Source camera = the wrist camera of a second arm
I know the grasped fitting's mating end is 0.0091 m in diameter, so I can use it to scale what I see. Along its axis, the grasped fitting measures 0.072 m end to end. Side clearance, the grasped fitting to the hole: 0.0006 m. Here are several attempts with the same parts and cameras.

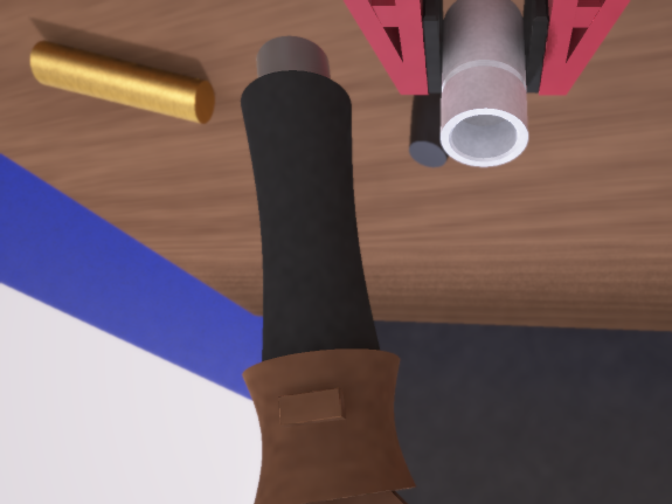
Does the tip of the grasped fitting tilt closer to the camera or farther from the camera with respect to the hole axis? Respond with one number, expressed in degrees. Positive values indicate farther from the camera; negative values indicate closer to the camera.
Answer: -5
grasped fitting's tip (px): [292, 60]

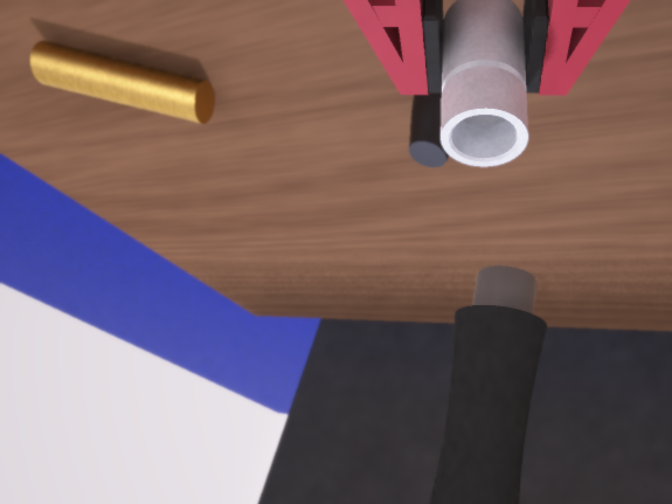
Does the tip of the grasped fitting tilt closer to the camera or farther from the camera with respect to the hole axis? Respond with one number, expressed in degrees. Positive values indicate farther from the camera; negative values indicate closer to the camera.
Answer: -5
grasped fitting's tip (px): [506, 277]

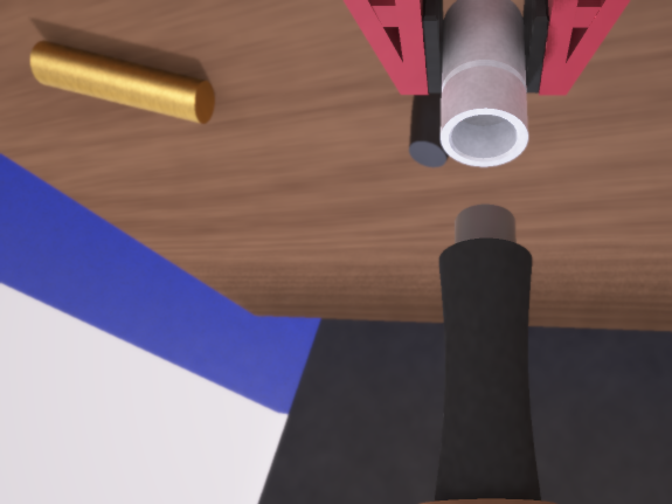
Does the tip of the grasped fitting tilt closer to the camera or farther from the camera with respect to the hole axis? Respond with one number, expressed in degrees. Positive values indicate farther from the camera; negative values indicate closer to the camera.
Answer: 0
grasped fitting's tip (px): [485, 220]
